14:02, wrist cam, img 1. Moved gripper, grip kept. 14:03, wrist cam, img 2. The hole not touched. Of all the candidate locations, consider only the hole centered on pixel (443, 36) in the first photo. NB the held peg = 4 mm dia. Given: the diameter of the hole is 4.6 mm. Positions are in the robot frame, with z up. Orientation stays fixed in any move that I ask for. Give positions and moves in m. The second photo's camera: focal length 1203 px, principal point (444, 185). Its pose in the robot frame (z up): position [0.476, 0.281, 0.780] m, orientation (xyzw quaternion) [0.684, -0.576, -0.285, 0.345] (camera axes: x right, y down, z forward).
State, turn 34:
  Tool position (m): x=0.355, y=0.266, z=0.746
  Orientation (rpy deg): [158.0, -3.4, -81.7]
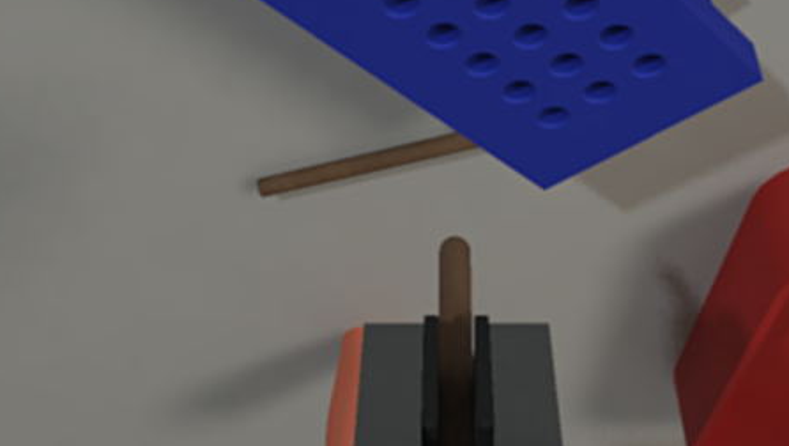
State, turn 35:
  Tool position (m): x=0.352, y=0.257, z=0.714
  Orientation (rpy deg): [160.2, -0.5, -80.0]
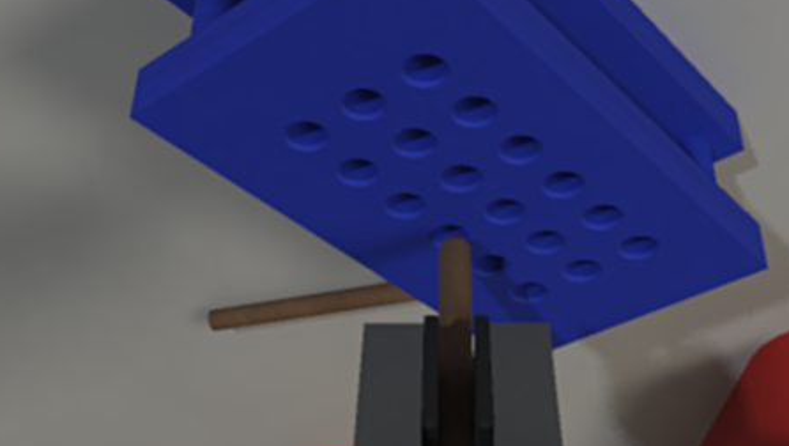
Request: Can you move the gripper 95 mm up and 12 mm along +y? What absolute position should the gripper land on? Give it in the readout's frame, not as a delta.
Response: x=0.352, y=0.269, z=0.809
